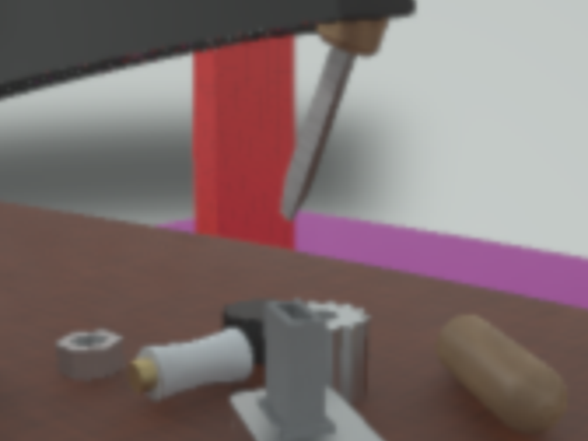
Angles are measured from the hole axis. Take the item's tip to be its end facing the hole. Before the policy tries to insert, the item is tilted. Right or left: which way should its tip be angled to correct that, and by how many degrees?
Right, 18 degrees

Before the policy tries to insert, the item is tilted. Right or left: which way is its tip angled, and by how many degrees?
Left, 18 degrees

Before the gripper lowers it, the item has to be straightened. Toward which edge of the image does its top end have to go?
Left

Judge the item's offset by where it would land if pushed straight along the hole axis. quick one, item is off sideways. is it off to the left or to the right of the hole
to the left
